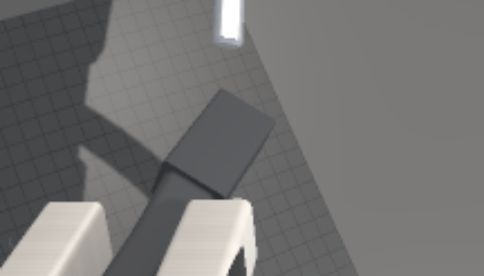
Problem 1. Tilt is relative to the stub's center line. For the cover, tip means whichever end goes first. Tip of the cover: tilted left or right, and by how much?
Right by 24°

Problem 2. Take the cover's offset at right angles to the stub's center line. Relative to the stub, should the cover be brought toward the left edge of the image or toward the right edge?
It should be brought toward the left edge.

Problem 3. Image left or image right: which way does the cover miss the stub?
Image right

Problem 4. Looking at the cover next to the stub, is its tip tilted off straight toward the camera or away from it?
Its tip is tilted off away from the camera.

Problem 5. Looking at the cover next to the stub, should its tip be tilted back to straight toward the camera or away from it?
Its tip should be tilted back toward the camera.

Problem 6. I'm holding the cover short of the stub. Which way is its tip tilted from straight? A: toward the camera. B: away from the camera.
B

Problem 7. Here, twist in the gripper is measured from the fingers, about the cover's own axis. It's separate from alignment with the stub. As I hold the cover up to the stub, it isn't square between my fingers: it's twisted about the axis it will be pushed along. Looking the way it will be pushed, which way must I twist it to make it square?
Counterclockwise

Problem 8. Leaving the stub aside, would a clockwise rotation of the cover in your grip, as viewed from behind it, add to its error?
Yes

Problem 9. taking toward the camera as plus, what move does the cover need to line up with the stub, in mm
+2 mm

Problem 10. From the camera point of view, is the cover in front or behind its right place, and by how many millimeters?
Behind, 2 mm

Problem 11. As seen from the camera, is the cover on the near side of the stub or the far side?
far
